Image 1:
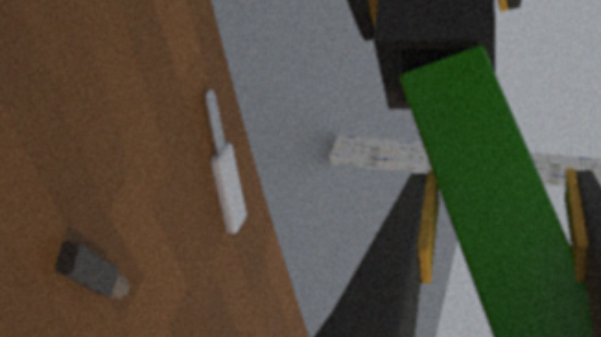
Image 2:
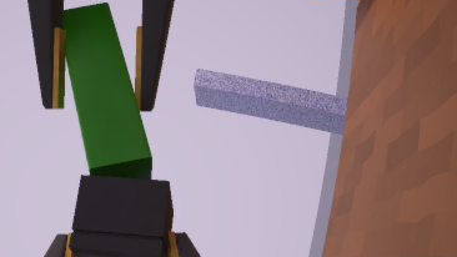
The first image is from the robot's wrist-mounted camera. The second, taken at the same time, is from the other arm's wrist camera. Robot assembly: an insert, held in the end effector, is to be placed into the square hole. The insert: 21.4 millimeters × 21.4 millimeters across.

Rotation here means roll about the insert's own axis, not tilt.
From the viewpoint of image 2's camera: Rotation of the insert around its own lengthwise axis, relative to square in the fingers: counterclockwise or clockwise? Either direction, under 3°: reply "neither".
clockwise

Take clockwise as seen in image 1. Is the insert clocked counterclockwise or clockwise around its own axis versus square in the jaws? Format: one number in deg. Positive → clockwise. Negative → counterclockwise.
-6

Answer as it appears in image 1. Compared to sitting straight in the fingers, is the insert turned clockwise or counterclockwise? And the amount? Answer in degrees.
counterclockwise, 6°
